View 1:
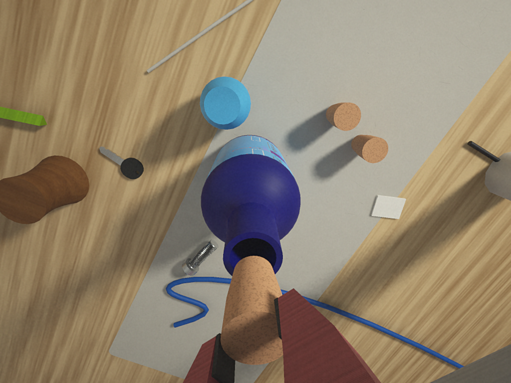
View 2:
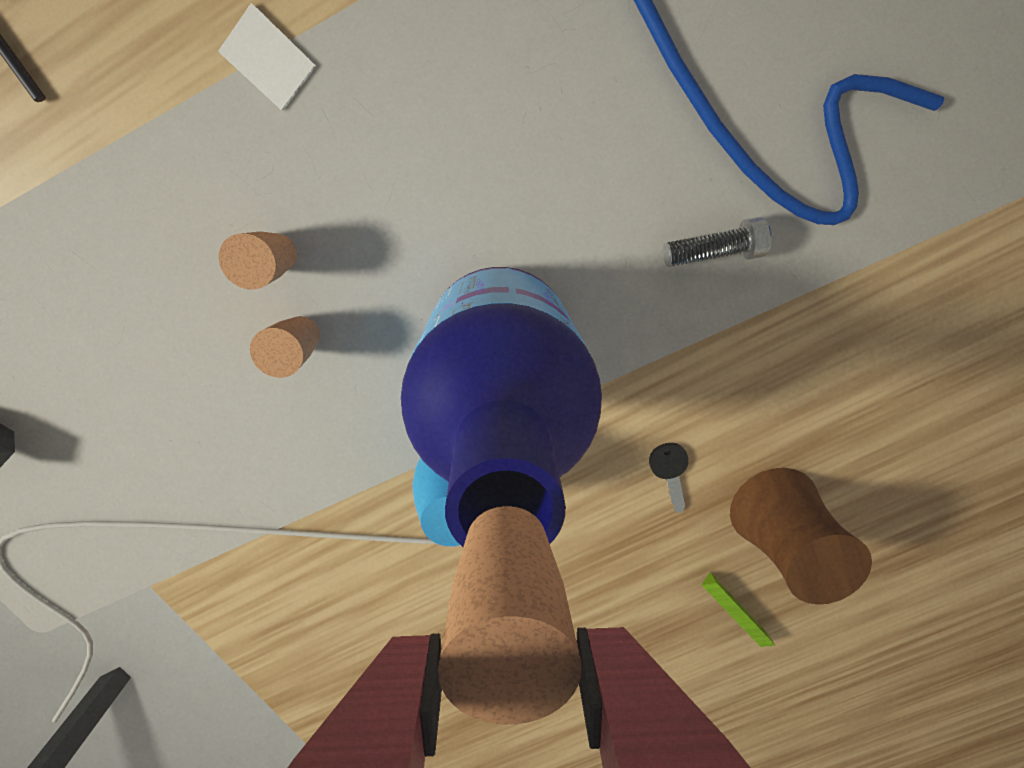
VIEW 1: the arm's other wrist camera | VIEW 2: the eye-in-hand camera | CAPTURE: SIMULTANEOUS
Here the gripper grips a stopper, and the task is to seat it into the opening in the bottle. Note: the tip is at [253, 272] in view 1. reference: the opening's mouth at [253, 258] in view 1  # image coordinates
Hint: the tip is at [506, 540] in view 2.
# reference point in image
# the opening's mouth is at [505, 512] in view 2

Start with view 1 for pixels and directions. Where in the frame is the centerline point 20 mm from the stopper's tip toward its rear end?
[254, 306]
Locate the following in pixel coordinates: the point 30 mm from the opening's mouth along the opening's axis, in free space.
[254, 304]
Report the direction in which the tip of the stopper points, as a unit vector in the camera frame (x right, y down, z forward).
[-0.03, -0.35, 0.94]
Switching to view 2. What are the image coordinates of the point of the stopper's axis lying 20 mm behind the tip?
[508, 606]
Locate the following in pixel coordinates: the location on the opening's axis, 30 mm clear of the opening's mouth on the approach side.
[508, 603]
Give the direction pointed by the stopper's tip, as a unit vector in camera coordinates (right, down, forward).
[-0.03, -0.35, 0.94]
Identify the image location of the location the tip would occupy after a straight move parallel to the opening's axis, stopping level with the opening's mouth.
[505, 512]
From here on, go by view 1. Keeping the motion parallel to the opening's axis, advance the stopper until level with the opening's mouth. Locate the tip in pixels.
[252, 258]
